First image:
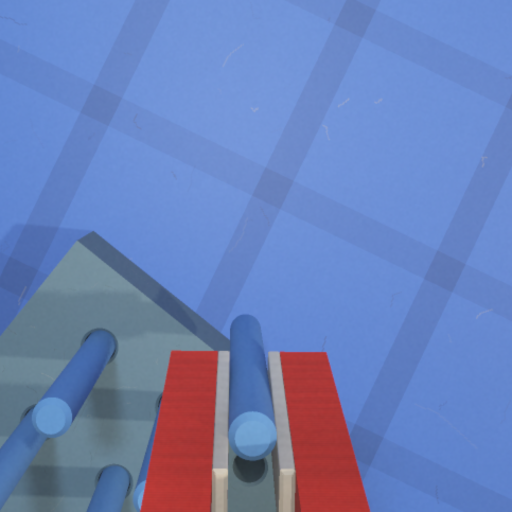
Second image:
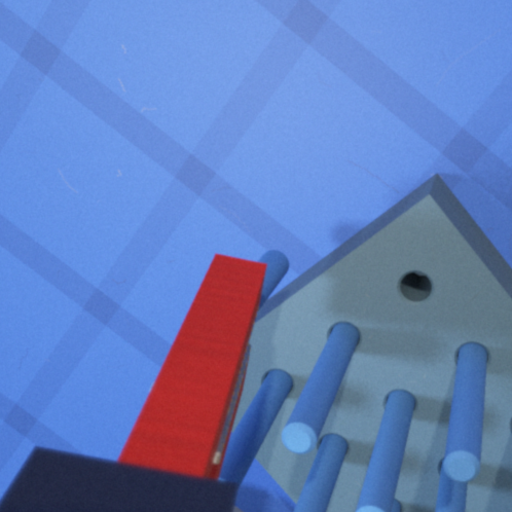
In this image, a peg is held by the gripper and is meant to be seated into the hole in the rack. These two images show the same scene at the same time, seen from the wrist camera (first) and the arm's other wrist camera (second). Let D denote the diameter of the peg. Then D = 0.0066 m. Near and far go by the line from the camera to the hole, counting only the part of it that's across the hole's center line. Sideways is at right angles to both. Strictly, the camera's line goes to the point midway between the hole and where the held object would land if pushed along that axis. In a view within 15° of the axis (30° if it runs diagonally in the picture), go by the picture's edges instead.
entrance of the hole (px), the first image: (249, 467)
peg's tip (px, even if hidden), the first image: (245, 328)
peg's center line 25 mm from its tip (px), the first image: (247, 359)
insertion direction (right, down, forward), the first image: [-0.01, 0.02, 1.00]
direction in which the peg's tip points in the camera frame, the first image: [-0.01, 0.02, 1.00]
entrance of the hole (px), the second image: (415, 288)
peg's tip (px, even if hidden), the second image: (275, 262)
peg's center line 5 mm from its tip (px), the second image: (270, 270)
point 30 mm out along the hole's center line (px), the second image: (399, 343)
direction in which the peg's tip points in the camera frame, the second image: [0.16, -0.33, 0.93]
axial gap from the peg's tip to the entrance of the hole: 4.2 mm
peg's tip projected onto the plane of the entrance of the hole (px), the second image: (280, 256)
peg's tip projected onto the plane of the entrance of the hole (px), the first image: (245, 324)
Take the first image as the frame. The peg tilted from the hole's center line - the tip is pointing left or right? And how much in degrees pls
0°
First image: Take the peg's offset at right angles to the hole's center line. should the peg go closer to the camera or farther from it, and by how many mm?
farther from the camera, 31.7 mm
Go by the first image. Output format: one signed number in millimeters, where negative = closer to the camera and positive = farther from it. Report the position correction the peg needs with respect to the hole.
31.7
